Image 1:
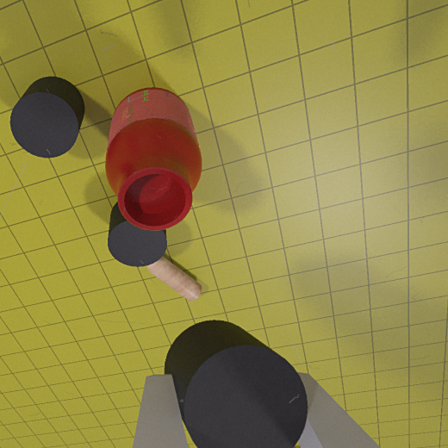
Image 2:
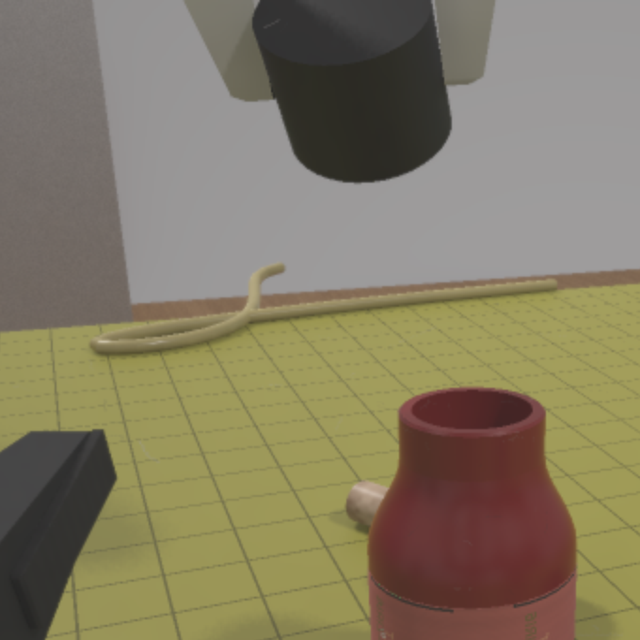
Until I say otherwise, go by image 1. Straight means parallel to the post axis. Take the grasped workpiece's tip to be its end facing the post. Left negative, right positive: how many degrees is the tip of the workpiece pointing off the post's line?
-13°
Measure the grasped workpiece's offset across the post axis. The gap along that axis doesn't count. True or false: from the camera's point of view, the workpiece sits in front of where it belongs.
False
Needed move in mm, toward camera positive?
36.5 mm
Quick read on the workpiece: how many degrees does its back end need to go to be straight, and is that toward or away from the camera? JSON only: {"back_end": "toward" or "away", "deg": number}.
{"back_end": "away", "deg": 32}
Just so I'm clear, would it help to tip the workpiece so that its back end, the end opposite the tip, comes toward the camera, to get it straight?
No
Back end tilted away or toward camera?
toward
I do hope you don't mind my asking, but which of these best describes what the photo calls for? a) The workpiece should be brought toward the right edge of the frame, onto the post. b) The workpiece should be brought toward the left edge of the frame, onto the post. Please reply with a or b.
b
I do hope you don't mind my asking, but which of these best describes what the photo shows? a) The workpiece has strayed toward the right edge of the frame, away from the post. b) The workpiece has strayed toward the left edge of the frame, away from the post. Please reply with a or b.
a
